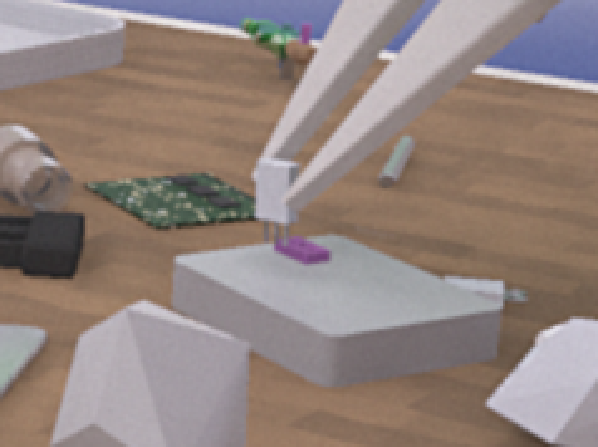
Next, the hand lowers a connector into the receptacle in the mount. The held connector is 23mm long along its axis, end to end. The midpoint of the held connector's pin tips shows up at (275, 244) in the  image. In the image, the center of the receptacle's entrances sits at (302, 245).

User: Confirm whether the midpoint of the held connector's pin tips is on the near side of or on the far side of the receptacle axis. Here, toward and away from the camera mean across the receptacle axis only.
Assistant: Near side
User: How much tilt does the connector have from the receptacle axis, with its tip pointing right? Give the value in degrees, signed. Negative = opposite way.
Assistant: +2
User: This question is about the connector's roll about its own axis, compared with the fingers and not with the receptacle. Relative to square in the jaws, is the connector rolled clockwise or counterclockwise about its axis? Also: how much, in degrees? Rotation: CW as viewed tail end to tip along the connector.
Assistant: Unclear from this view: somewhere between 2° counterclockwise and 41° counterclockwise. I'd look again from closer, or from another side.
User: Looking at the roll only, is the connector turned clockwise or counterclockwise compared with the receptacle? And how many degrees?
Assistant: Unclear from this view: probably between 1° counterclockwise and 40° counterclockwise. A closer look or another angle would help.
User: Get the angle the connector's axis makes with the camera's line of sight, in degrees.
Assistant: 77
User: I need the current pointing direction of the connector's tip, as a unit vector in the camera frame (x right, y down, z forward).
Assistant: [0.00, 0.97, 0.24]
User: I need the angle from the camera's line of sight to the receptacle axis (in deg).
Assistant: 74
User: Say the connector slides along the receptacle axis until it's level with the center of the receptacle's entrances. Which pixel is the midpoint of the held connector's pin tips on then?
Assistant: (275, 251)
